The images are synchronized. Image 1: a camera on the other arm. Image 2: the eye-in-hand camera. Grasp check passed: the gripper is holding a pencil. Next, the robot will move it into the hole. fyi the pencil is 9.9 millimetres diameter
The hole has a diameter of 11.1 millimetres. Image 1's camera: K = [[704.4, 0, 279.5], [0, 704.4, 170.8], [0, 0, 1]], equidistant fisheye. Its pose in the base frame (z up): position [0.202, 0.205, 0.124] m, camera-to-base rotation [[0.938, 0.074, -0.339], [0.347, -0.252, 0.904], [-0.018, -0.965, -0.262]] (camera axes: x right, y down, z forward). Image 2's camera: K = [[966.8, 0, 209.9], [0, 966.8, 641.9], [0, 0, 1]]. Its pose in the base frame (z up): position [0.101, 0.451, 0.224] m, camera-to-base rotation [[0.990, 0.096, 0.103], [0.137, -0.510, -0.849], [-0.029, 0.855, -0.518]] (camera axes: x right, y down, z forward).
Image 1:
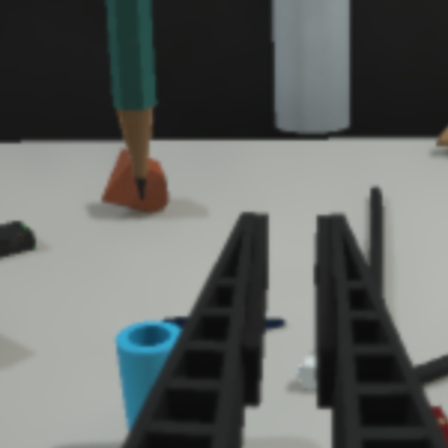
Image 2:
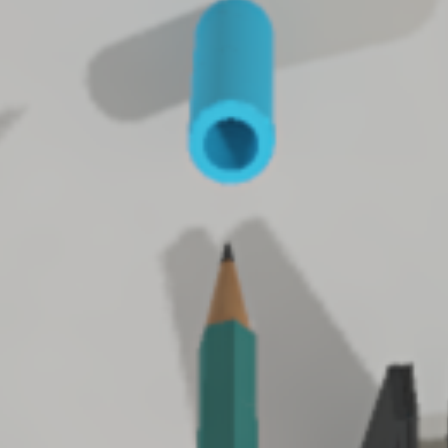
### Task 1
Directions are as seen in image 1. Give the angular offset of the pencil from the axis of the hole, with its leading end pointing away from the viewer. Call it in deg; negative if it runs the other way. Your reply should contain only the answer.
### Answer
4
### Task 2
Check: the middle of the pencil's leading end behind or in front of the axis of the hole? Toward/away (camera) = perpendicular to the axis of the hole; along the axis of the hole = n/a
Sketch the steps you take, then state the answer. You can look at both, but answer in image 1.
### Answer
Image 1: leading end at [142, 198], hole at [149, 335]
Image 2: leading end at [227, 244], hole at [231, 145]
Let g be the gap along the axis, d the offset away from image 1's camera, and s the offset to the right in image 1
s ≈ 1.4 mm
In image 1 it looks 32.6 mm out along the axis: 0.88 g + 0.47 d = 32.6
In image 2 it looks 15.7 mm out along the axis: 0.52 g - 0.77 d - 0.36 s = 15.7
Solving: g = 35.5 mm, d = 2.9 mm
Answer: behind
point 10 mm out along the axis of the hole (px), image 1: [145, 300]
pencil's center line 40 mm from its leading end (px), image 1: [130, 32]
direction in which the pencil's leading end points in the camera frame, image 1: [0.01, 0.94, 0.33]
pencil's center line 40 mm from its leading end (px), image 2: [227, 422]
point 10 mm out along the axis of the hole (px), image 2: [230, 175]
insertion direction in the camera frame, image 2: [0.03, -0.85, 0.52]
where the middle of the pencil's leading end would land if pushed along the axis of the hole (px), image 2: [231, 128]
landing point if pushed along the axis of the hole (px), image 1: [154, 329]
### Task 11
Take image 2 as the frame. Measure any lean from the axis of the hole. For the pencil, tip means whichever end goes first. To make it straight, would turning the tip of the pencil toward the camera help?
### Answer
No
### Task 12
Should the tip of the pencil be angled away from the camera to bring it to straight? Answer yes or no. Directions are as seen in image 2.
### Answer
yes
